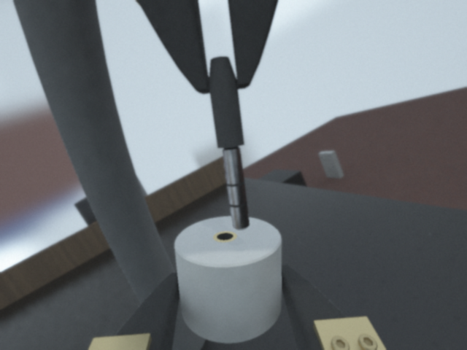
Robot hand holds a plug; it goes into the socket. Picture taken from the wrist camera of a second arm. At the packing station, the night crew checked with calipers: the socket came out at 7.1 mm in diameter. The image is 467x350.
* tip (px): (241, 227)
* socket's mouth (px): (225, 236)
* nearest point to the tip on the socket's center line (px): (223, 217)
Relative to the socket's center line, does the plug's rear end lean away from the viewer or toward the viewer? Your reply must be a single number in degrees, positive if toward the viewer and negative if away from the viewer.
-0.2
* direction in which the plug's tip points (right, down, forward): [0.13, 0.97, 0.20]
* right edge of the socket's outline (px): (233, 236)
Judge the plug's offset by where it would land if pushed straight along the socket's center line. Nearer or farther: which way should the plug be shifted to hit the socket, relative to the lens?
Farther
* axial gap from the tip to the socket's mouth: 9 mm
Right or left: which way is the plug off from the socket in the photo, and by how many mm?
Right, 7 mm
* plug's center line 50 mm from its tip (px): (223, 84)
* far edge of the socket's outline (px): (225, 232)
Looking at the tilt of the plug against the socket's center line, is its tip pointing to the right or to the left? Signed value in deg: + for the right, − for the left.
4.6
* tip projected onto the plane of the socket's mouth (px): (242, 249)
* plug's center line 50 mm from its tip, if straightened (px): (235, 83)
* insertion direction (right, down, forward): [0.05, 0.98, 0.20]
